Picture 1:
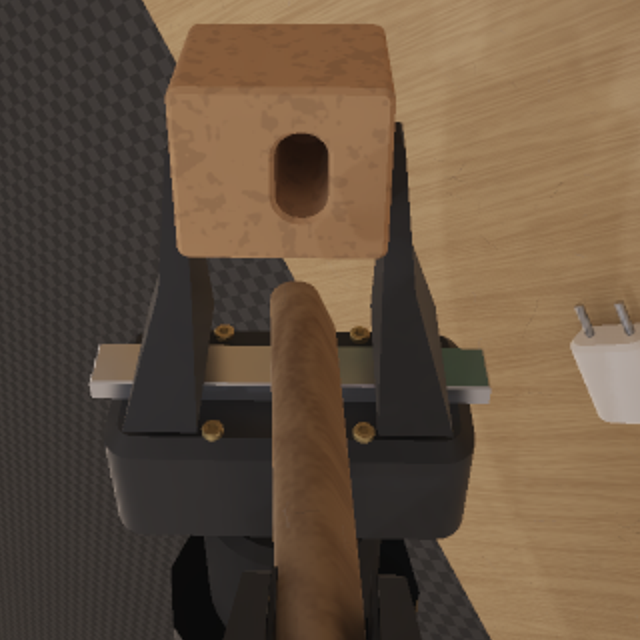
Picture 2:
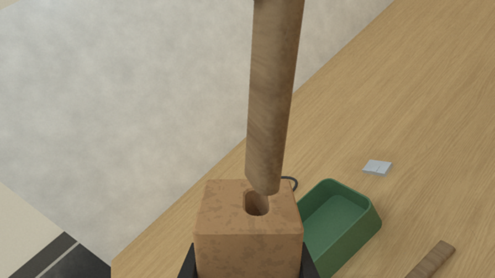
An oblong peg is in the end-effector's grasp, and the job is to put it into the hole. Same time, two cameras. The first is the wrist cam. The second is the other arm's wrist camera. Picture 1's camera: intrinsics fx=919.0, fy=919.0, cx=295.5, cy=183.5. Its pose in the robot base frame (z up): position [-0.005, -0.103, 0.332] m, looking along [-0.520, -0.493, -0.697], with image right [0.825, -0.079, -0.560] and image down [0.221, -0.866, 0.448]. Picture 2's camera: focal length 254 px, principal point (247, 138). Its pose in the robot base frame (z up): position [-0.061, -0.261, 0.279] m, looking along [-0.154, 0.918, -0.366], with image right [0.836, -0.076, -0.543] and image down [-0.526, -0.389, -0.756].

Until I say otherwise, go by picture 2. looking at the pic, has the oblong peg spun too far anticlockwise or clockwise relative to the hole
anticlockwise
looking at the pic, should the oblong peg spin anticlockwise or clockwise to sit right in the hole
clockwise
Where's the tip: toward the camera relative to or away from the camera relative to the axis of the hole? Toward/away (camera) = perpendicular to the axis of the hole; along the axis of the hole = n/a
toward
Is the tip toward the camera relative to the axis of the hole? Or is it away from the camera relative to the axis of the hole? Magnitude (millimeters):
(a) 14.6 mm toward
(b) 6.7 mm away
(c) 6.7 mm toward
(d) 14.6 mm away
a
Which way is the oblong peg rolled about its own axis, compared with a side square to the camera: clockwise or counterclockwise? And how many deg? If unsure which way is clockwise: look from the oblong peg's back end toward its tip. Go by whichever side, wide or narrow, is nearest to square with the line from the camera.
counterclockwise, 27°
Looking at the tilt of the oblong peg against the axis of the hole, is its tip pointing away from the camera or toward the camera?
away
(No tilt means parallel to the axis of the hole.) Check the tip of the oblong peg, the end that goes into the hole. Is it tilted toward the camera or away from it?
Away from it
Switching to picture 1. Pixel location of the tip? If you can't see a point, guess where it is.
(303, 312)
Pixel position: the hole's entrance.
(301, 179)
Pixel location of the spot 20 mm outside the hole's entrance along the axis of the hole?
(298, 244)
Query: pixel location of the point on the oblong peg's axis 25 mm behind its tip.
(310, 433)
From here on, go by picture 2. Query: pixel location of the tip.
(261, 181)
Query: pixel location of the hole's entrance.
(256, 200)
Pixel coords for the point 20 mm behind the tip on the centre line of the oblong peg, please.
(266, 122)
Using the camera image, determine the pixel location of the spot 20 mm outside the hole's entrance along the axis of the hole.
(257, 154)
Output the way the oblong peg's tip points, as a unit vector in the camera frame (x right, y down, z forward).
[-0.05, 0.89, 0.45]
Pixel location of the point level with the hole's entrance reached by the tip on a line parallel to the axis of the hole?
(260, 226)
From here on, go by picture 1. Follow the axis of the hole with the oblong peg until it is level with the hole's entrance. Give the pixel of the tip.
(305, 250)
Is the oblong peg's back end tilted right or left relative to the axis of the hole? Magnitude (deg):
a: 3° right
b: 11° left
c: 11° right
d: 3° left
a
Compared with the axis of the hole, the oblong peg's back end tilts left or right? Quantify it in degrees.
right, 3°
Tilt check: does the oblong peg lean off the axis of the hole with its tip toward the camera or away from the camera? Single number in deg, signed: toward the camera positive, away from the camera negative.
4
